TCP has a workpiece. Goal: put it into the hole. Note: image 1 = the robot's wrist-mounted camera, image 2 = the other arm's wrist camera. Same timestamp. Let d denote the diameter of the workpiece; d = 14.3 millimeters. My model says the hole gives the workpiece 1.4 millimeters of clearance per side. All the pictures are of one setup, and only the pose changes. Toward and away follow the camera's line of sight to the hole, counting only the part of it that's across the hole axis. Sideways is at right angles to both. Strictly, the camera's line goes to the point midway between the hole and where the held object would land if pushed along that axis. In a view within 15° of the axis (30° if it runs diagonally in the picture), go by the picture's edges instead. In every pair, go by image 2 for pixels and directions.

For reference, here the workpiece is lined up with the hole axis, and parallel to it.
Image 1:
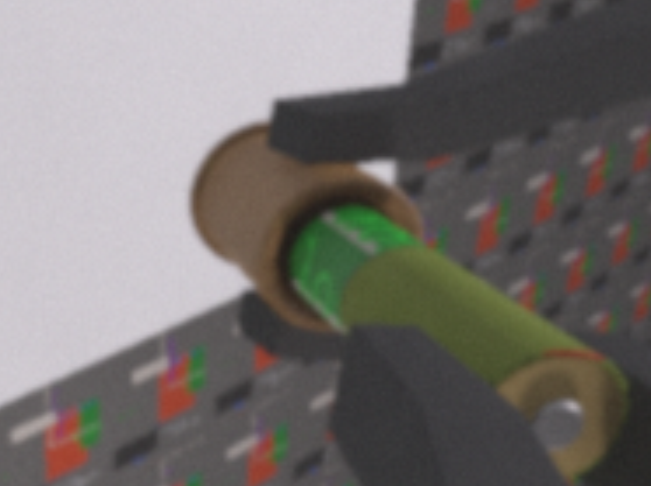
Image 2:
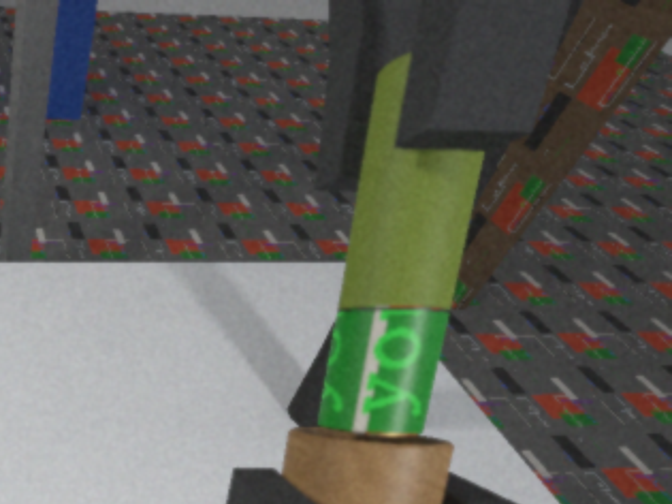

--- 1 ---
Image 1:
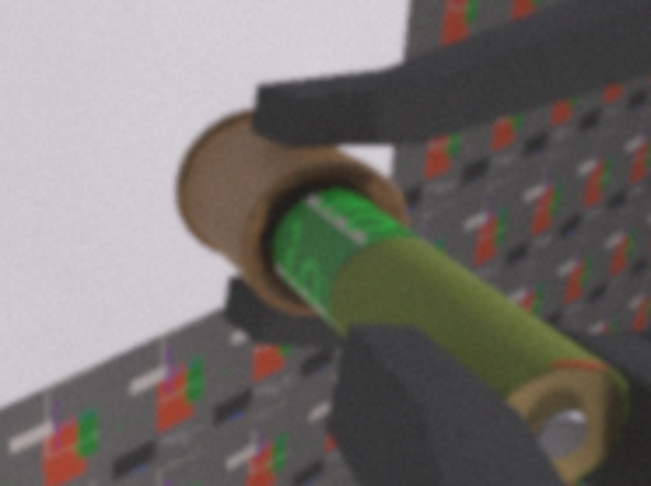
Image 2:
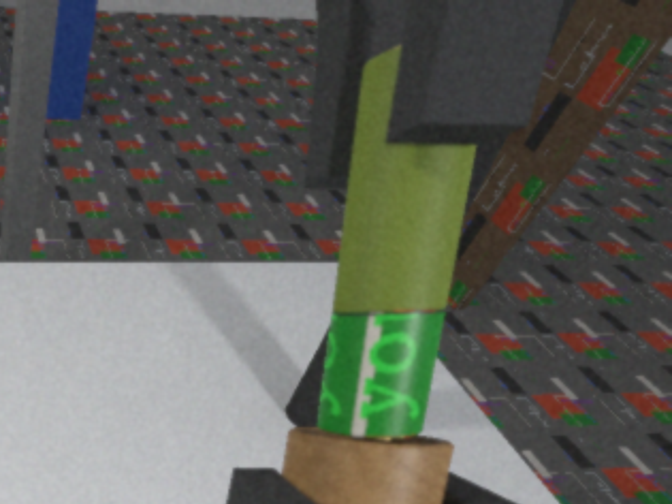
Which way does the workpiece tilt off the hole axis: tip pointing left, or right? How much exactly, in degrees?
right, 2°
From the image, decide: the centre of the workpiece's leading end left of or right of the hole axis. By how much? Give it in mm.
0 mm
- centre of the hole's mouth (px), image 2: (367, 435)
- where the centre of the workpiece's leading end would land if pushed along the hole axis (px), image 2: (366, 435)

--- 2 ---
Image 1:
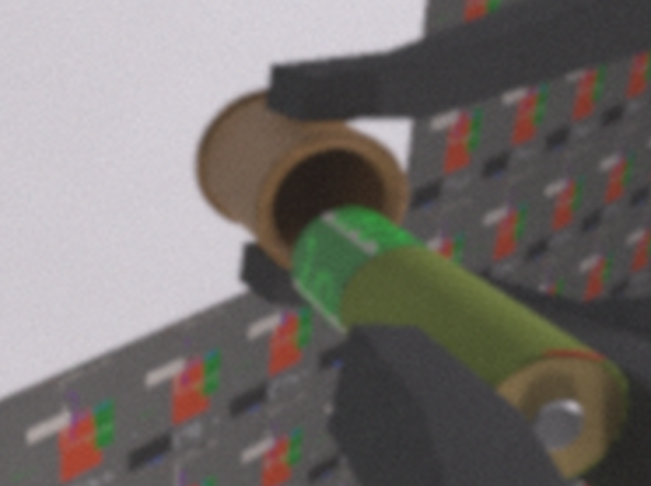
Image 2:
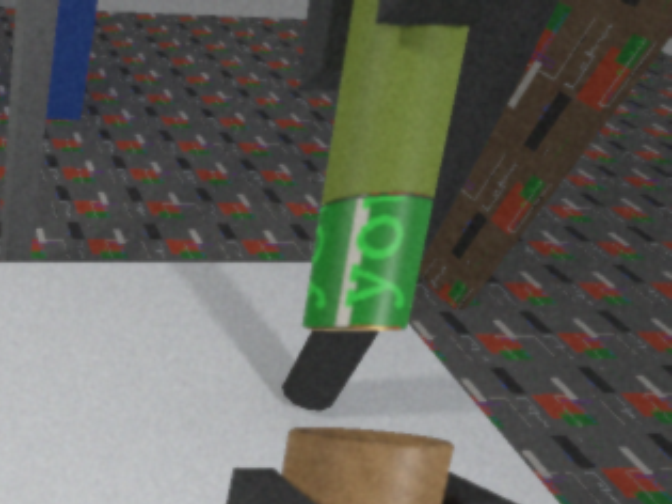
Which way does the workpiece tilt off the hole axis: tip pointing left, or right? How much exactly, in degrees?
0°
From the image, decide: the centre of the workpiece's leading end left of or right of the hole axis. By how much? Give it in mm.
left, 5 mm
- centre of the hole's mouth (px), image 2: (367, 435)
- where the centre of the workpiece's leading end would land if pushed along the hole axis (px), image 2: (333, 431)
